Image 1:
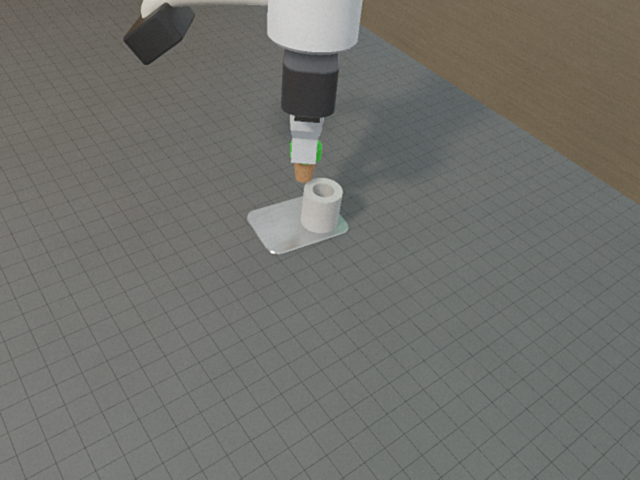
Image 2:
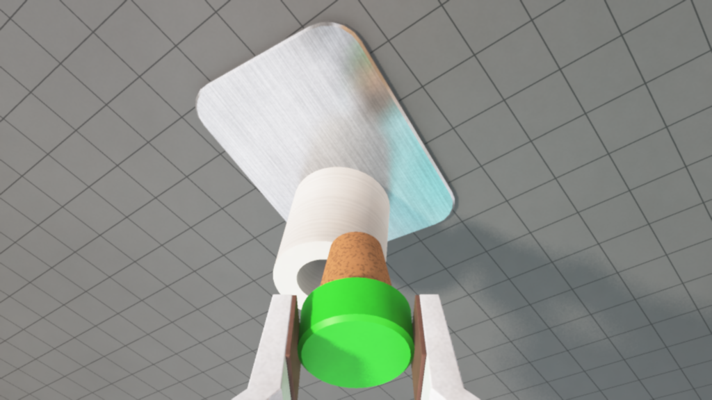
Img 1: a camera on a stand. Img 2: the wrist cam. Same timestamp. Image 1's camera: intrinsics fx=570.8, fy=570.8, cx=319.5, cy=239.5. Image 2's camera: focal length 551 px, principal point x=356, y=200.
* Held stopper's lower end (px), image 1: x=303, y=178
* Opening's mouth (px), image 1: x=323, y=190
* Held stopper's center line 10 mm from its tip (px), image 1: x=304, y=168
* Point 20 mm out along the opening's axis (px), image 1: x=326, y=171
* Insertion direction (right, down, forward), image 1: [-0.11, 0.71, 0.70]
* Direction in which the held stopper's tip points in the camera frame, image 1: [-0.08, 0.78, 0.63]
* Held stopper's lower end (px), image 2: x=355, y=251
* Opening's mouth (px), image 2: x=328, y=281
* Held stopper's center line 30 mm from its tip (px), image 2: x=355, y=343
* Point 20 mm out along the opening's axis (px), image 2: x=318, y=338
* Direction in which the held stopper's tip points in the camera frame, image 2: [0.00, -0.61, 0.79]
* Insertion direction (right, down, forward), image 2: [0.09, -0.63, 0.77]
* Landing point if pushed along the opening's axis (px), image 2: x=357, y=240
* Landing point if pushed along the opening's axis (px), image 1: x=303, y=181
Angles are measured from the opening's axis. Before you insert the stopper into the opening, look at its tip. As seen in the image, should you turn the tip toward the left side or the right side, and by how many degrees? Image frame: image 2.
The right side, 5 degrees
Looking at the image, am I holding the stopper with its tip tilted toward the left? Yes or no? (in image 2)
Yes
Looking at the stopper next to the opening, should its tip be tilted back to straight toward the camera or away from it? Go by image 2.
Its tip should be tilted back toward the camera.
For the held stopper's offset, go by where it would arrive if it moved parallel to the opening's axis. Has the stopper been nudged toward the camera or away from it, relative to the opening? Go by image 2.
Toward it
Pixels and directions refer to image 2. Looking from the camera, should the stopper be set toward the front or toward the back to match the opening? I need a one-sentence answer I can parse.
It should be set toward the back.
